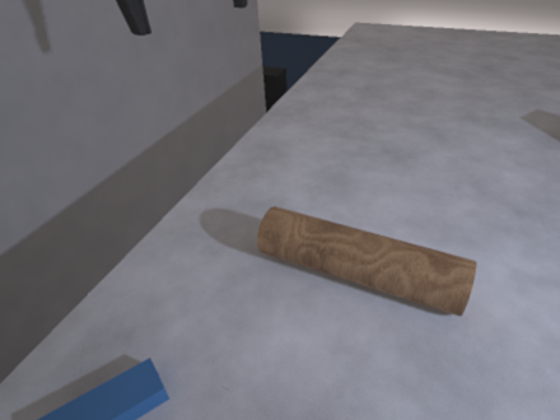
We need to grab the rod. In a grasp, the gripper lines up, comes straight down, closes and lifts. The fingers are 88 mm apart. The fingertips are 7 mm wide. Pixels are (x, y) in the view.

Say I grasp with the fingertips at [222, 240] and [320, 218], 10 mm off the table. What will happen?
A finger catches its edge, and pushes it aside.
